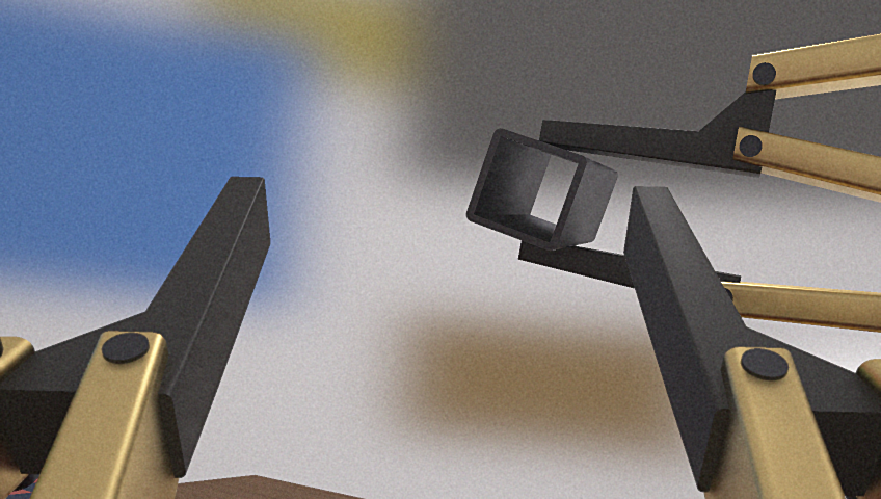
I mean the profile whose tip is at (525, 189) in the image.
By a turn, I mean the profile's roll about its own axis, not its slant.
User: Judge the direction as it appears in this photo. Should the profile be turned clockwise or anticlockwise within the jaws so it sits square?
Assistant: Anticlockwise
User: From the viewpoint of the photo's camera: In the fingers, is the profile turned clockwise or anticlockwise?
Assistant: Clockwise
